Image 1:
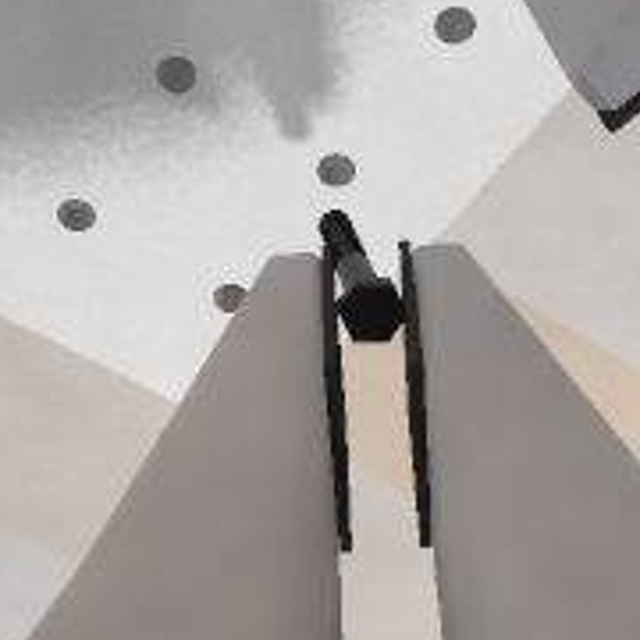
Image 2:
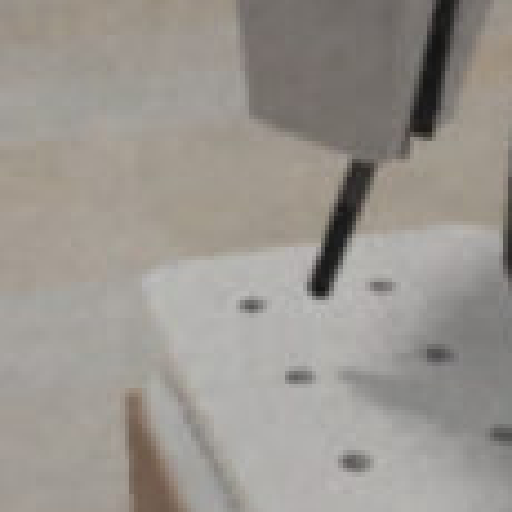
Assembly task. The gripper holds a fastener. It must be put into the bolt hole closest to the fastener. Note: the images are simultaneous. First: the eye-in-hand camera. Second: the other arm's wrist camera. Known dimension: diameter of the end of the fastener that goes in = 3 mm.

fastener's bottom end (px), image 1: (334, 225)
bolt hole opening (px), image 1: (336, 170)
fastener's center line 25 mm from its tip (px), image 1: (371, 310)
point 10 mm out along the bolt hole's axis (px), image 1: (339, 230)
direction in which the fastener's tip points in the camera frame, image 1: [-0.14, -0.39, 0.91]
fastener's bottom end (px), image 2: (318, 291)
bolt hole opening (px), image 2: (300, 376)
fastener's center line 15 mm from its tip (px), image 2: (353, 192)
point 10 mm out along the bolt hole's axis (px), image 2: (301, 302)
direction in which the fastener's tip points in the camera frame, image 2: [-0.20, 0.69, 0.70]
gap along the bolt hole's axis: 12 mm
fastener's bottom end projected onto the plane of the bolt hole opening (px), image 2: (315, 380)
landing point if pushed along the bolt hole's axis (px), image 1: (331, 153)
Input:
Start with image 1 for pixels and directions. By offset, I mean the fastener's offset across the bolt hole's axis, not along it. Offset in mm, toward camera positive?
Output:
2 mm
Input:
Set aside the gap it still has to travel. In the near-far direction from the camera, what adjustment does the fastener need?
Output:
Move it farther from the camera.
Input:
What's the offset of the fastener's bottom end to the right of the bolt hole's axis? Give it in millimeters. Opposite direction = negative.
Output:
0
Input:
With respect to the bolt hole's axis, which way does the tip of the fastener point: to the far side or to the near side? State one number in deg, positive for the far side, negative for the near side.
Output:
19
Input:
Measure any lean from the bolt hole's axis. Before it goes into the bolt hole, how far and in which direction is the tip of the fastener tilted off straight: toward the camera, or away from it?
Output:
19° away from the camera
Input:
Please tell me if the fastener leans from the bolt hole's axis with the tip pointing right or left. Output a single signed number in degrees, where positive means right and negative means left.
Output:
-6
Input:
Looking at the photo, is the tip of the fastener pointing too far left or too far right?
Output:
It's pointing too far left.
